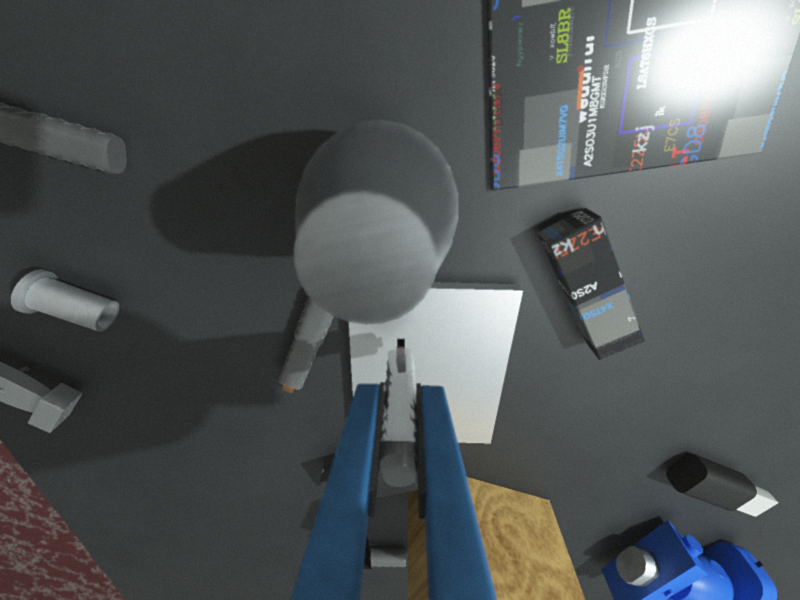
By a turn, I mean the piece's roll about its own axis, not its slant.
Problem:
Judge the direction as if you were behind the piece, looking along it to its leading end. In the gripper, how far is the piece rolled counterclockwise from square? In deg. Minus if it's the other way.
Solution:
10
